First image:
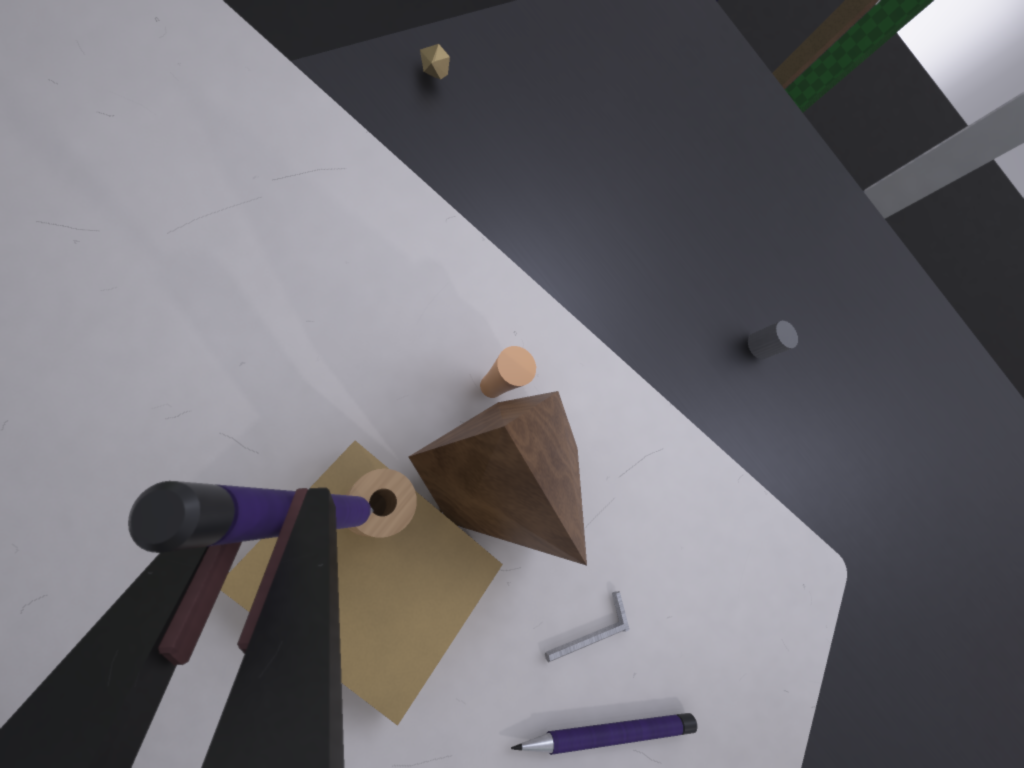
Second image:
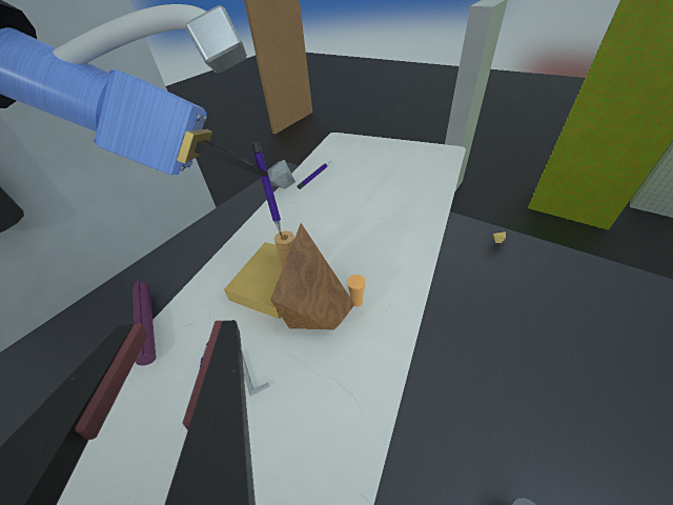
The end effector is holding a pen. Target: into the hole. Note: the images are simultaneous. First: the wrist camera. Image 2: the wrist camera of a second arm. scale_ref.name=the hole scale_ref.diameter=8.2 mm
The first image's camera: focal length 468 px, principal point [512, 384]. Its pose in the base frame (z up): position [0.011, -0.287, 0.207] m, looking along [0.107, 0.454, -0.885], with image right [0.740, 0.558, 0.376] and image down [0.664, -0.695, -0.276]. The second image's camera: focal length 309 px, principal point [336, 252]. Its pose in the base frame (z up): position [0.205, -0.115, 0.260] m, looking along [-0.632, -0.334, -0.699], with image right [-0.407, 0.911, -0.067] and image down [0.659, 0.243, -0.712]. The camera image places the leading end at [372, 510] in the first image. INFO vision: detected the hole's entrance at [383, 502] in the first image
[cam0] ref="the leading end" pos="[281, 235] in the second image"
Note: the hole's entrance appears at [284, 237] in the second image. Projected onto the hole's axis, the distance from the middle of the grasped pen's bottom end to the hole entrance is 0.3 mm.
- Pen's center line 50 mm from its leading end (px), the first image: [305, 512]
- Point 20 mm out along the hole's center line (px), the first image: [393, 498]
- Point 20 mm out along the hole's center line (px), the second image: [280, 221]
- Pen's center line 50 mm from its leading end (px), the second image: [267, 187]
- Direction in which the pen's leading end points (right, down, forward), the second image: [0.18, 0.89, 0.42]
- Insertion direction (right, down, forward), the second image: [0.07, 0.71, 0.70]
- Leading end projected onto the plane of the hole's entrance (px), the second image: [281, 236]
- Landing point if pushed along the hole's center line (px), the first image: [372, 510]

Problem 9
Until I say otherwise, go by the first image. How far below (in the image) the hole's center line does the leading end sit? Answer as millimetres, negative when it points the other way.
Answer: +2.5

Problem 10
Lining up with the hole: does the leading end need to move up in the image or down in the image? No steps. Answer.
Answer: Up

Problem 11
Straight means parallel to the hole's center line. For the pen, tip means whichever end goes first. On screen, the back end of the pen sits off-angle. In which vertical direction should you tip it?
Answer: Up

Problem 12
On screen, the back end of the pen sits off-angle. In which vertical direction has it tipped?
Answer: Down

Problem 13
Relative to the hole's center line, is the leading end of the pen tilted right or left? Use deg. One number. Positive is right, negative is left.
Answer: +20

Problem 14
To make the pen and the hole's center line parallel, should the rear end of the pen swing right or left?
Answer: Right

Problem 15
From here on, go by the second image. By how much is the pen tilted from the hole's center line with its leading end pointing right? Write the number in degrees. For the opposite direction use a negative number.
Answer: +1
